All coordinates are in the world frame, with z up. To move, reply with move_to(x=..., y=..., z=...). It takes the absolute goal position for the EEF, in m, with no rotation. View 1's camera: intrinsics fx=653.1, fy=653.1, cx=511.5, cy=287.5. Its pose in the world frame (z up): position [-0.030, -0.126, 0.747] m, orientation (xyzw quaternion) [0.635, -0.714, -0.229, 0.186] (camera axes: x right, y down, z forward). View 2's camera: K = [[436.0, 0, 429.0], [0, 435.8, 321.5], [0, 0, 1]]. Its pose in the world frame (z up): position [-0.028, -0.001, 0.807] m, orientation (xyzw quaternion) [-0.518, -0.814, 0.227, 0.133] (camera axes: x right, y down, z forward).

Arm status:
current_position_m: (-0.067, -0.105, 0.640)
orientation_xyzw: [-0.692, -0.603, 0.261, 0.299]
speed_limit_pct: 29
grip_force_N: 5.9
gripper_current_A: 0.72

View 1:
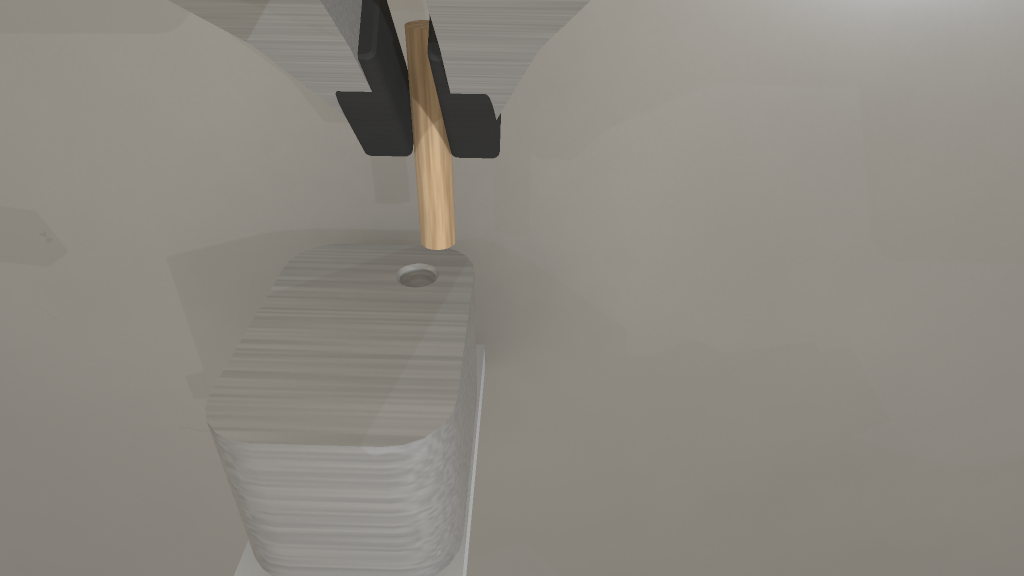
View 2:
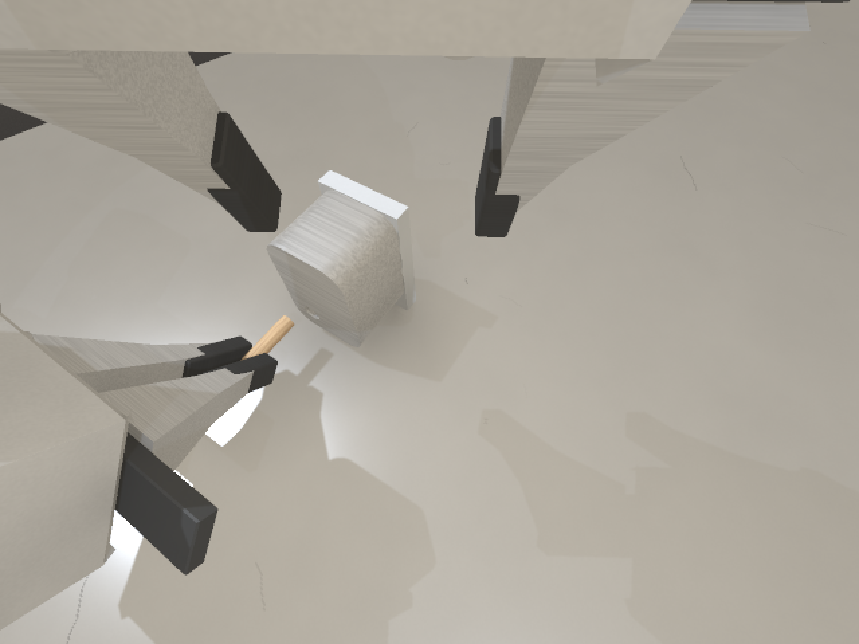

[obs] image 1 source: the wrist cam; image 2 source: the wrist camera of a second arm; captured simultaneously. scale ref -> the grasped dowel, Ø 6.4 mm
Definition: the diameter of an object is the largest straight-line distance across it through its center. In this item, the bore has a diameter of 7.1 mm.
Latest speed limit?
29%

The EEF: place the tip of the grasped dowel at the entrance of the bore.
move_to(x=-0.075, y=-0.099, z=0.638)

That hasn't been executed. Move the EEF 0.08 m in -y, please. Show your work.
Now at (-0.067, -0.105, 0.640)
Move by (0.000, -0.080, 0.000)
x: -0.067 + 0.000 = -0.067
y: -0.105 - 0.080 = -0.185
z: 0.640 + 0.000 = 0.640
Final answer: move_to(x=-0.067, y=-0.185, z=0.640)
